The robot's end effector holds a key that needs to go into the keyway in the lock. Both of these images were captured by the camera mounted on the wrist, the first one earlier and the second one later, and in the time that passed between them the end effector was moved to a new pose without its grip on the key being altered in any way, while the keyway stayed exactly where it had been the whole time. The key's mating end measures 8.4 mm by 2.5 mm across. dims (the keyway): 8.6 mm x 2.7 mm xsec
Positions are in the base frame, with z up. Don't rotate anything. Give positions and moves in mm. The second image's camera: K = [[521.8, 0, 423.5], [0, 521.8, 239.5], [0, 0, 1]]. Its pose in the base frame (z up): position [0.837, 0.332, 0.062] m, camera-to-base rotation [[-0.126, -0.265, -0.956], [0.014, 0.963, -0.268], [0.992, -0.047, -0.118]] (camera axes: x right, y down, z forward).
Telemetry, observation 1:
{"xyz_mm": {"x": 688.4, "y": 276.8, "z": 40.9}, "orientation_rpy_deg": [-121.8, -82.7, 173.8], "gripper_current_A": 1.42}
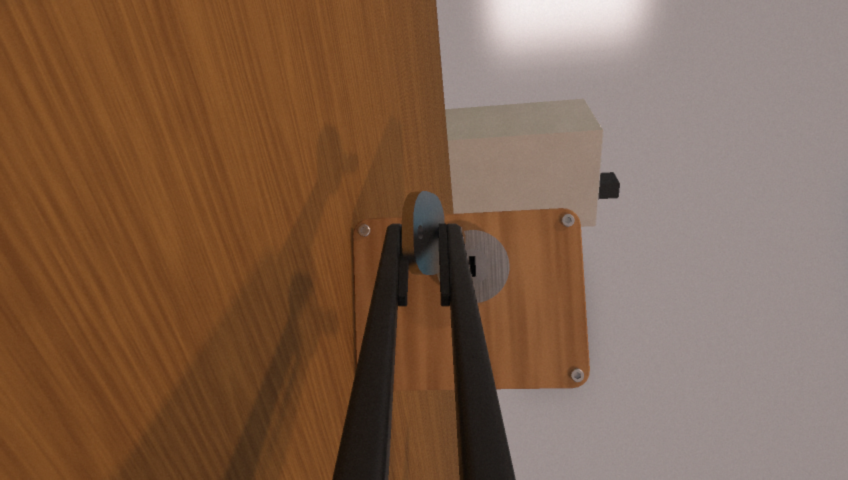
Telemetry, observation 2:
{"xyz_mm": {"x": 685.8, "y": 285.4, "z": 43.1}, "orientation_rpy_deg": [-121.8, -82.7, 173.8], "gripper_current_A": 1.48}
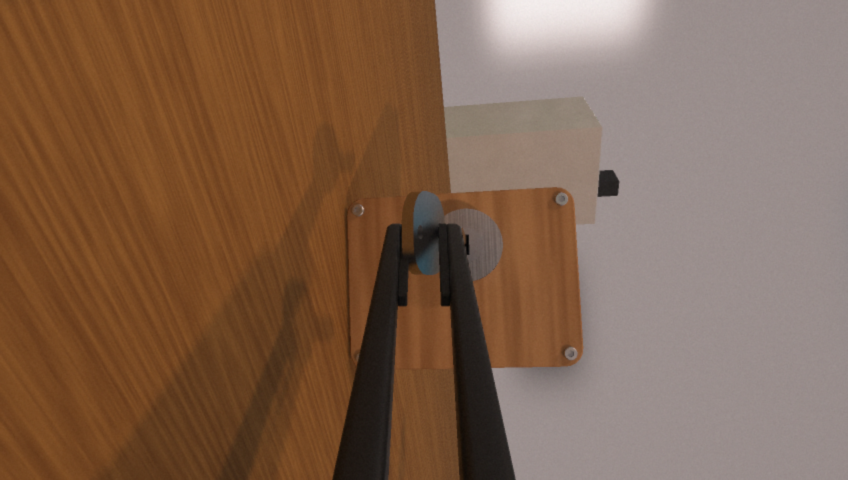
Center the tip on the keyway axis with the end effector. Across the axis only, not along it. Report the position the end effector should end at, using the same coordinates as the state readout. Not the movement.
{"x": 685.8, "y": 285.4, "z": 43.2}
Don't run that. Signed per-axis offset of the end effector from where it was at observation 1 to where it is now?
{"x": -2.6, "y": 8.6, "z": 2.2}
